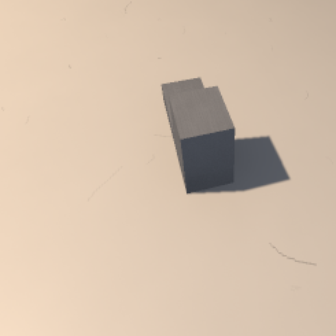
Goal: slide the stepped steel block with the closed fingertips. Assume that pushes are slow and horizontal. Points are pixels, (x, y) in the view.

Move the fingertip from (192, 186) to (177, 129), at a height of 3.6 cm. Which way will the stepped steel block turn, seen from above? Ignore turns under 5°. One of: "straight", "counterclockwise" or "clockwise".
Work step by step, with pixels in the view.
In the view, it goes mostly up.
The center of mass is at (197, 130). Projected to the push's height, it's at (195, 104).
The push's line passes left of the center of mass.
Pushing up, left of the center of mass, turns it clockwise.
Answer: clockwise
